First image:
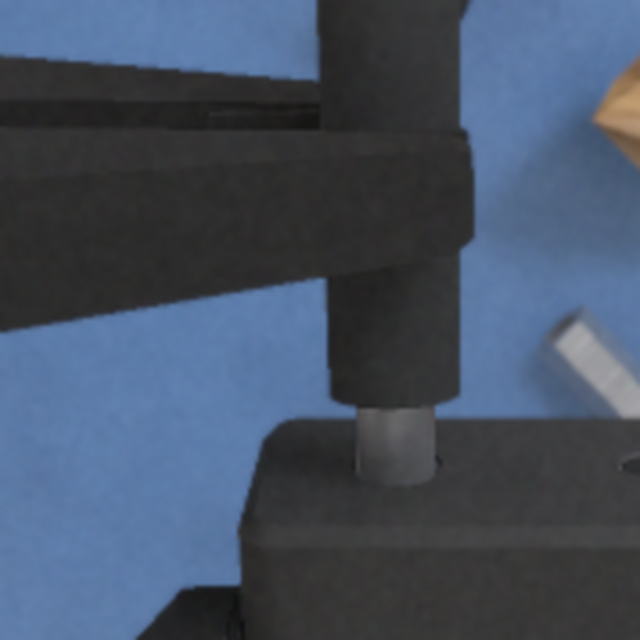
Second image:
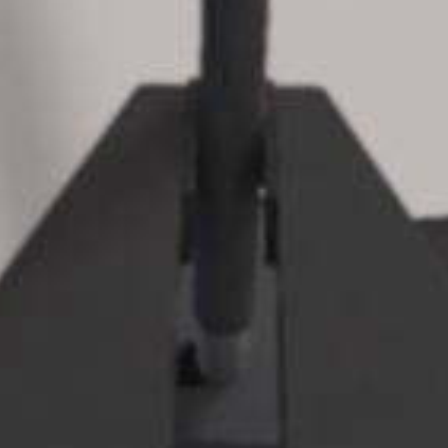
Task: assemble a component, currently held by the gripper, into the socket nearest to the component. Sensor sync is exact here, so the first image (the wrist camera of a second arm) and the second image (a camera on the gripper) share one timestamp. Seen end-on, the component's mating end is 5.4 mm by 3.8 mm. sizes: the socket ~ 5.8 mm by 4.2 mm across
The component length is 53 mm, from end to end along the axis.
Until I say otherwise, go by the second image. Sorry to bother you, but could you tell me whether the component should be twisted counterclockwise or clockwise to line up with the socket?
Clockwise

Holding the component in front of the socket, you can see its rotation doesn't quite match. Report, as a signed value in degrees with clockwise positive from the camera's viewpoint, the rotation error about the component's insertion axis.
-7 degrees

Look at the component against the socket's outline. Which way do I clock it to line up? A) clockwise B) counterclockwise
A

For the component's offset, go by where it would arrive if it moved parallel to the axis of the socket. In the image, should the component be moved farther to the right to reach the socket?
No
